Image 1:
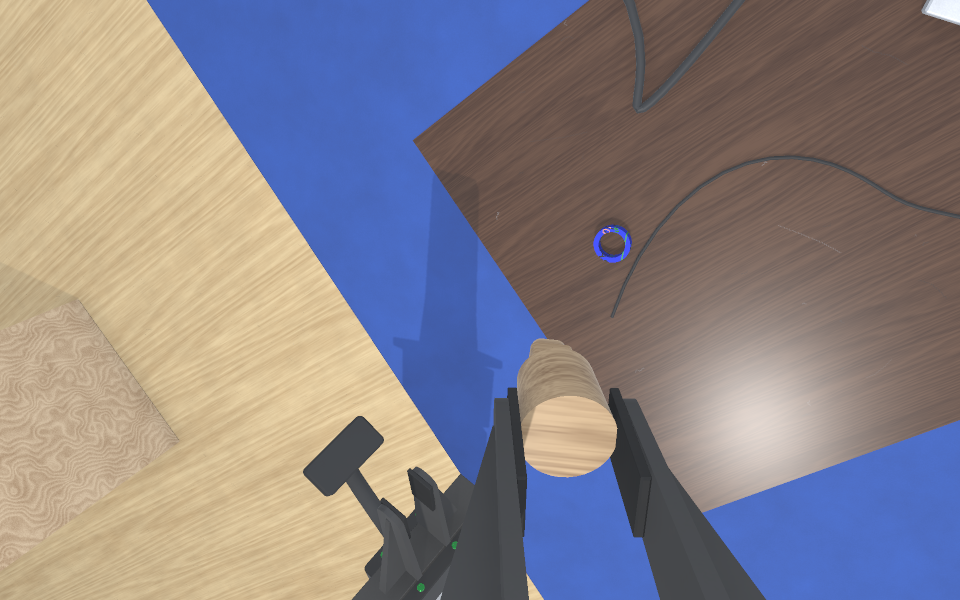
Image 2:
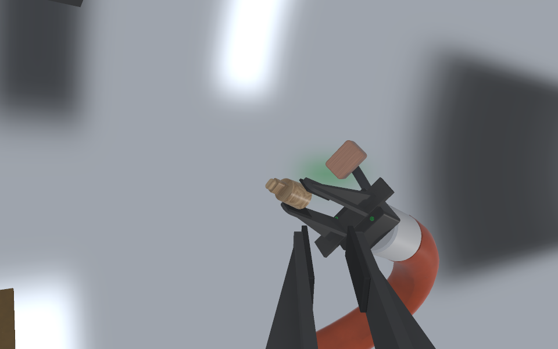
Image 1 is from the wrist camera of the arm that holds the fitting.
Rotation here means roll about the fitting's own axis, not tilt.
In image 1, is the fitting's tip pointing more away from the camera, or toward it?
away

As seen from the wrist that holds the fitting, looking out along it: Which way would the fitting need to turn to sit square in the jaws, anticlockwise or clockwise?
anticlockwise

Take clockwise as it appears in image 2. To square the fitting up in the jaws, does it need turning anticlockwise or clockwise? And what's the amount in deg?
6° clockwise
